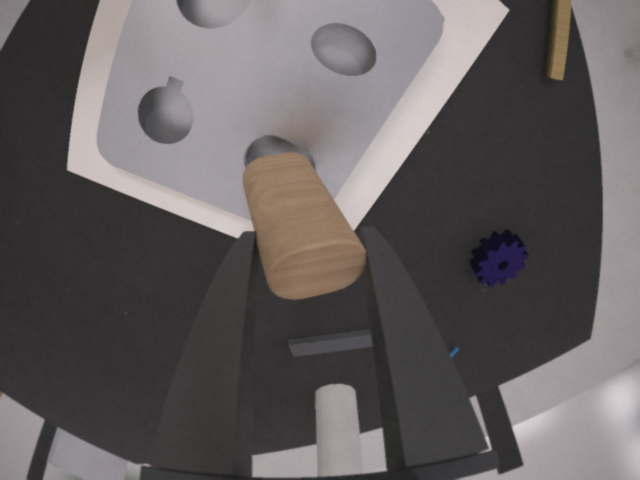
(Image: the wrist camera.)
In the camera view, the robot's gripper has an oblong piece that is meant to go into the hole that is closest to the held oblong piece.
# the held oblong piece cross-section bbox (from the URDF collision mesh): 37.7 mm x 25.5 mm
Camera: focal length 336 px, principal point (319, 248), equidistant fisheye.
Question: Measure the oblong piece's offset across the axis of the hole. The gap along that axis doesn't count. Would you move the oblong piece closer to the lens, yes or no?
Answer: Yes
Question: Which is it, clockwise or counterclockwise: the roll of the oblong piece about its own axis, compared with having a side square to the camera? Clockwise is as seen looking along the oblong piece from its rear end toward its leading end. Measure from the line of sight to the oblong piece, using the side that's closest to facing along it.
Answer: Clockwise
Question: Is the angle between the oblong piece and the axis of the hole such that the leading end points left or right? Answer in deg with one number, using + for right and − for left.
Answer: -15
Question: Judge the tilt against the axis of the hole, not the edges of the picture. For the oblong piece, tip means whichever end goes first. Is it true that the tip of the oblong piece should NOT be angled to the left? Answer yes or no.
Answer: yes
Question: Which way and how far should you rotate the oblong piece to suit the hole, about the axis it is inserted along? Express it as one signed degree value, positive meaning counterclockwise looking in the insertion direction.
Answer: -29°
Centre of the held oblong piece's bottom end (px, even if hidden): (277, 175)
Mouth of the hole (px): (280, 164)
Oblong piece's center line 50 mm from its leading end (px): (301, 230)
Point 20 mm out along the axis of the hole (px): (277, 180)
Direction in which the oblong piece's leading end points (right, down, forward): [-0.29, -0.63, 0.72]
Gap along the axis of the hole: 10.9 mm
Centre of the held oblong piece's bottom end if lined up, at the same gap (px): (278, 172)
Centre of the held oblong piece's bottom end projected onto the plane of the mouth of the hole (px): (278, 166)
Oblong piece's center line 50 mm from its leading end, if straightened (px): (268, 230)
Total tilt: 15 degrees
